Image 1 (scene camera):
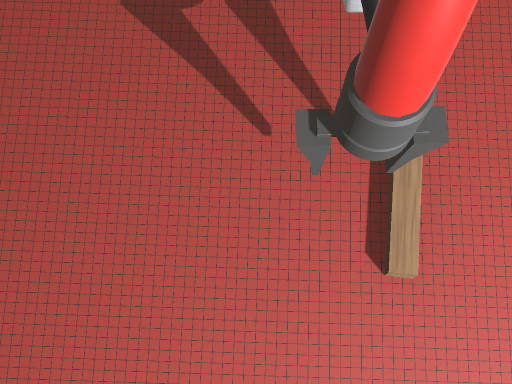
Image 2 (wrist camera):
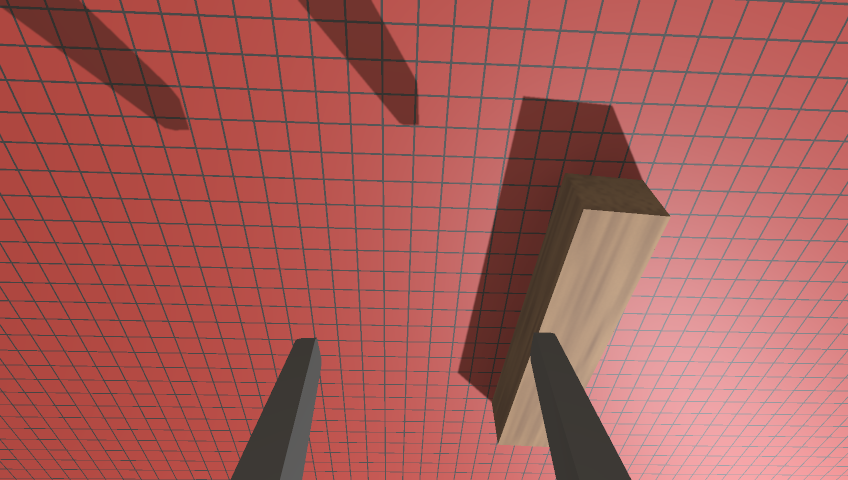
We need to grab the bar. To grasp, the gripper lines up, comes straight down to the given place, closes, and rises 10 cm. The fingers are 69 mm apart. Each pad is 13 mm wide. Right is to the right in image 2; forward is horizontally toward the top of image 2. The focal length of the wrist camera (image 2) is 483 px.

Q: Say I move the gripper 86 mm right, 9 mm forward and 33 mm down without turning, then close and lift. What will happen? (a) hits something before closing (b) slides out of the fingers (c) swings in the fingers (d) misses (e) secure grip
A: a

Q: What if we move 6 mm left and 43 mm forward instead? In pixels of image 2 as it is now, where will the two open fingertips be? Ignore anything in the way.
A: (275, 242) and (529, 237)

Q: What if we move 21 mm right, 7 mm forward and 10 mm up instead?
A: (381, 357) and (611, 351)

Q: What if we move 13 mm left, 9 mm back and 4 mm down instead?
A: (285, 358) and (487, 353)

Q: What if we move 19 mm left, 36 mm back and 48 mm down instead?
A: (304, 318) and (457, 315)
